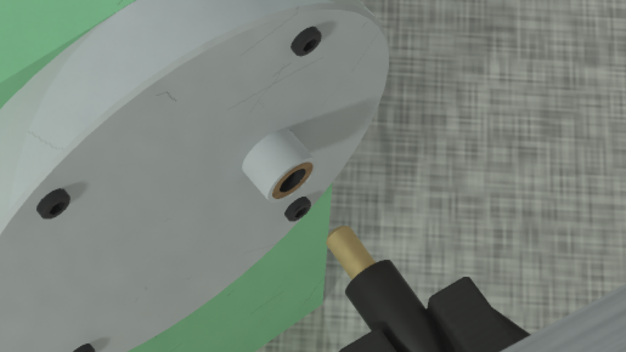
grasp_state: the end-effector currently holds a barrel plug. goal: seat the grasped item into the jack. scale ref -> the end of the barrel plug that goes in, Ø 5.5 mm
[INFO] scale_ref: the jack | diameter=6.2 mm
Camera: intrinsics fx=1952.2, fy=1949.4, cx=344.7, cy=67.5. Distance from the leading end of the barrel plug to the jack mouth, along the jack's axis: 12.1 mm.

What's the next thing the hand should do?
Tilt the barrel plug's rear end 5 degrees to the right, pivoting on its tip. Move the barrel plug 0.004 m toward the viewer. Then push it straight in.
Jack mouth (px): (292, 180)
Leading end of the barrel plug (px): (335, 232)
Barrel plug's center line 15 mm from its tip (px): (380, 294)
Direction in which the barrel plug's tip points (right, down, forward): [-0.55, -0.73, 0.41]
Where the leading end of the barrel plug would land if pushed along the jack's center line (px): (296, 186)
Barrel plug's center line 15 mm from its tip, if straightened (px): (386, 290)
